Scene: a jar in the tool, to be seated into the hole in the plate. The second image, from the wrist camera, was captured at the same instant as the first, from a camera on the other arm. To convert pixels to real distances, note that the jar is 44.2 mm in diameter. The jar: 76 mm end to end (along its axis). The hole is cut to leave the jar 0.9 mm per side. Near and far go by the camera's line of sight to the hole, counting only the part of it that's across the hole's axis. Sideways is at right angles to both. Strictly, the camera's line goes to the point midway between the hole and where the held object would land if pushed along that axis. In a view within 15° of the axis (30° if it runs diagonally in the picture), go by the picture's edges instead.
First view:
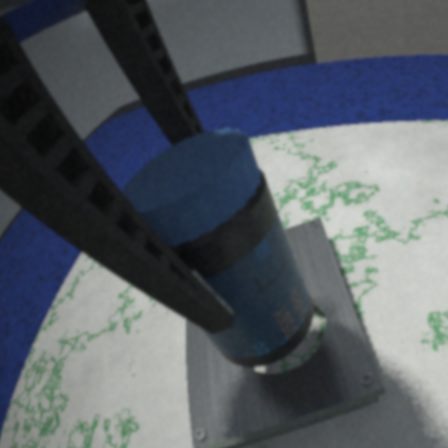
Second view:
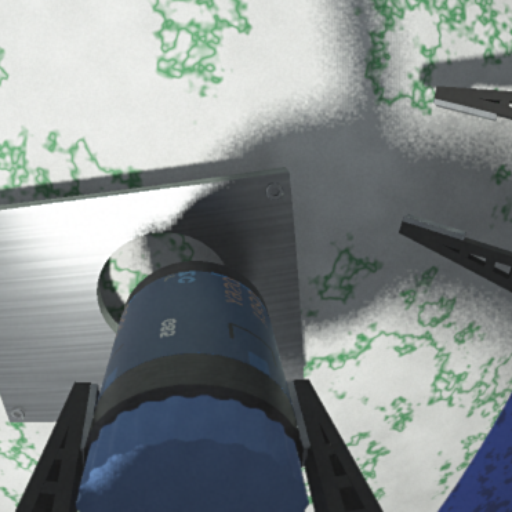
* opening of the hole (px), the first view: (279, 329)
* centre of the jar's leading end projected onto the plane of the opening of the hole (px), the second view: (193, 295)
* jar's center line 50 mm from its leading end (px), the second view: (193, 432)

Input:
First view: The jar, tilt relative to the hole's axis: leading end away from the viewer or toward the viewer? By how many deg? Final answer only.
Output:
toward, 1 degree
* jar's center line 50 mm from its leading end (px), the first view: (213, 232)
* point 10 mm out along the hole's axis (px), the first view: (271, 317)

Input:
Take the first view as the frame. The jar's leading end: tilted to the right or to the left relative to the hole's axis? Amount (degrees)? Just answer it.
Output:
left, 1 degree

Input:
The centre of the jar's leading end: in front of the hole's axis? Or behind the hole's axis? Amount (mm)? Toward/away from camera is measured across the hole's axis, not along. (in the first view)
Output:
in front, 9.0 mm

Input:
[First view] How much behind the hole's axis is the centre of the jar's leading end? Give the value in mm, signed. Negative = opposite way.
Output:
-9.0
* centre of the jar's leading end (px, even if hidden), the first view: (264, 322)
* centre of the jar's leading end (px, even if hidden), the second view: (195, 324)
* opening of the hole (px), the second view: (164, 295)
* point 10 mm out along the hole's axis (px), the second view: (163, 309)
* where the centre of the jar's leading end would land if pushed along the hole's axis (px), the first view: (280, 347)
